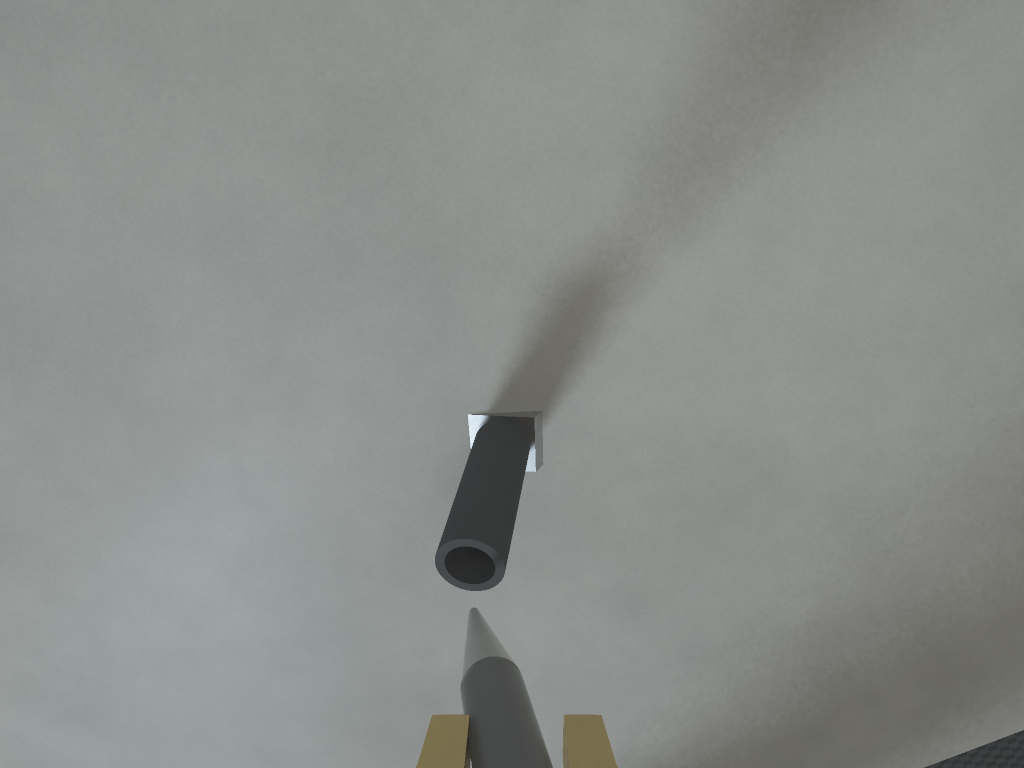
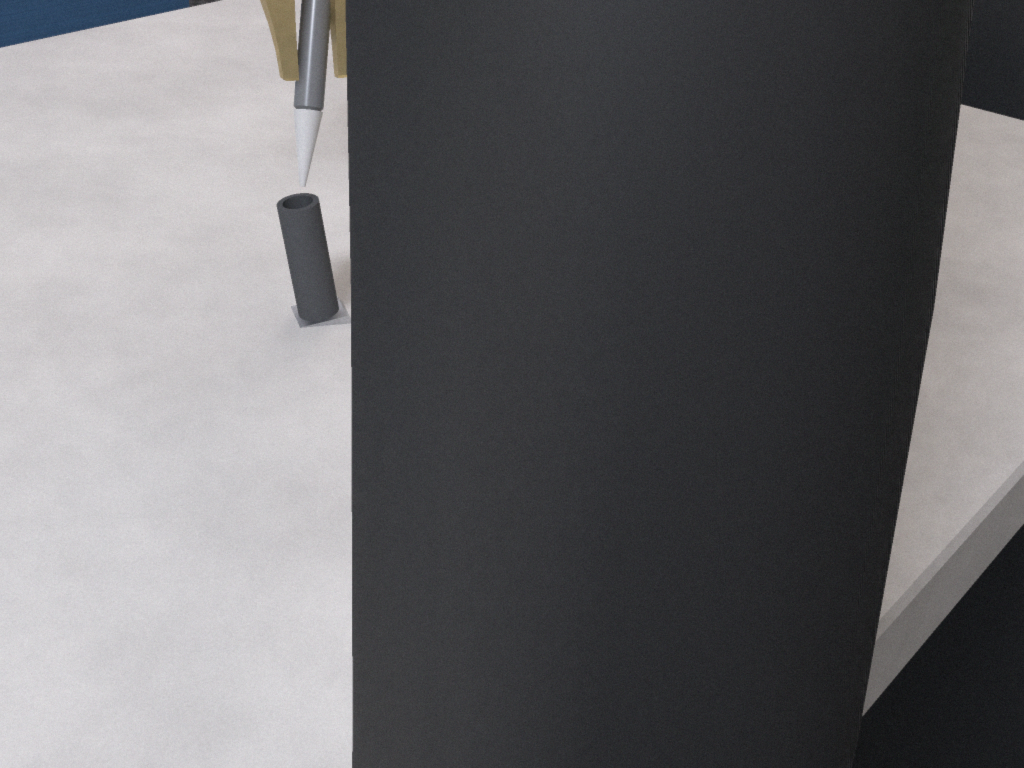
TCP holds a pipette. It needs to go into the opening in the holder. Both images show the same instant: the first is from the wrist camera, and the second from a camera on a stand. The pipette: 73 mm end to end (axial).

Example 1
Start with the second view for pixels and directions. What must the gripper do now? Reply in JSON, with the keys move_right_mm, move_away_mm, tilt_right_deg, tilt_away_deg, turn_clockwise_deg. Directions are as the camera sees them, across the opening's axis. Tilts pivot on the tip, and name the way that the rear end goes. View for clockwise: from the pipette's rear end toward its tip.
{"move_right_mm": -2.3, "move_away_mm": 4.2, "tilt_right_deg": -15, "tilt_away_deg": -26, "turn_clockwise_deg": 0}
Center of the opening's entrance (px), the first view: [469, 565]
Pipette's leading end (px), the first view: [473, 612]
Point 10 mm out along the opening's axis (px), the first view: [457, 609]
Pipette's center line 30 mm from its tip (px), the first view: [500, 719]
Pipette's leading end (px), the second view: [302, 186]
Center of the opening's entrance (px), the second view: [297, 202]
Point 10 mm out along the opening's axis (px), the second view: [291, 172]
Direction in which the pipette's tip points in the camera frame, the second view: [-0.09, 0.99, 0.08]
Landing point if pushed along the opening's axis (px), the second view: [306, 206]
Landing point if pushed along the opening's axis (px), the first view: [480, 583]
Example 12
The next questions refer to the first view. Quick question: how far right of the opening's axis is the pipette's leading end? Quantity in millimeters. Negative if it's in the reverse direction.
2.7
